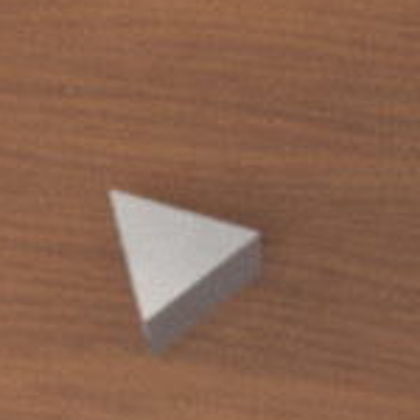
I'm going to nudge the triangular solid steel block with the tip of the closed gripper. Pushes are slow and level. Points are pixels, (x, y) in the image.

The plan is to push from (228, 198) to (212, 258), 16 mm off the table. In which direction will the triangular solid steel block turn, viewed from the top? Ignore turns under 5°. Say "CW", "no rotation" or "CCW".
CW
